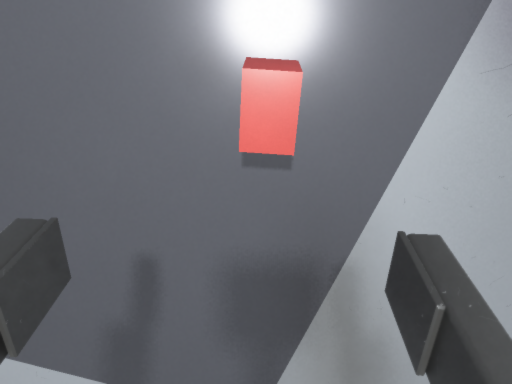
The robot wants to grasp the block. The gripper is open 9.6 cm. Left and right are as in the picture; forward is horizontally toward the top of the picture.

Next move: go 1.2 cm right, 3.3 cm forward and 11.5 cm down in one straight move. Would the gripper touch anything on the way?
No.
